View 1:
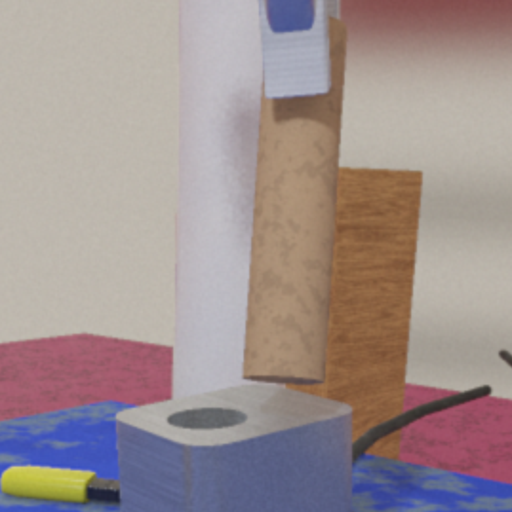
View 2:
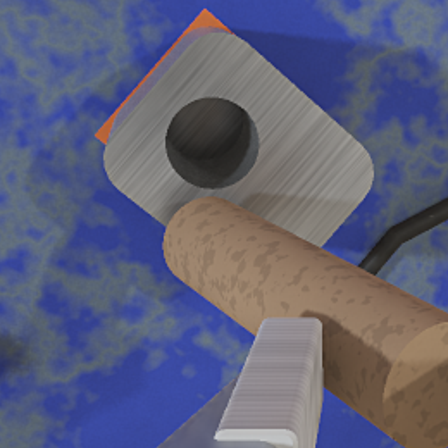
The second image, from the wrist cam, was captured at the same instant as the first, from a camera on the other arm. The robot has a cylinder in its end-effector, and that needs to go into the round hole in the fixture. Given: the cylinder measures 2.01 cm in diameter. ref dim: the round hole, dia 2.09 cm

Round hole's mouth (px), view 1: [206, 418]
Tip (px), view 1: [283, 380]
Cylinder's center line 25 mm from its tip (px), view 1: [289, 279]
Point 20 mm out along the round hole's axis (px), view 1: [204, 341]
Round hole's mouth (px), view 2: [212, 143]
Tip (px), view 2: [207, 241]
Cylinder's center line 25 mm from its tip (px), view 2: [256, 272]
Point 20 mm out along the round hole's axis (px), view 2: [218, 157]
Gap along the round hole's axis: 10.9 mm
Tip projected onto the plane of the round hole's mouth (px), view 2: [204, 230]
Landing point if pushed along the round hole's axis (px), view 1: [283, 422]
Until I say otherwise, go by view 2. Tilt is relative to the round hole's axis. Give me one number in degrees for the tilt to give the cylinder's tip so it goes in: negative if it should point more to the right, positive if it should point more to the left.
-19°
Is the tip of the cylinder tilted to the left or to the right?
The tip is tilted to the left.
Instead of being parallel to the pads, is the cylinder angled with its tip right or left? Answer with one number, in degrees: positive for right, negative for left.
-33
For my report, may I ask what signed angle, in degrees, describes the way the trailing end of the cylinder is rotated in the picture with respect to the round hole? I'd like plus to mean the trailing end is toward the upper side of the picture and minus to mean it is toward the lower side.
-2°
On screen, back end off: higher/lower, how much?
Lower, 2°
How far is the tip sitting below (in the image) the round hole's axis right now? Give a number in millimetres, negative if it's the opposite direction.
19.9
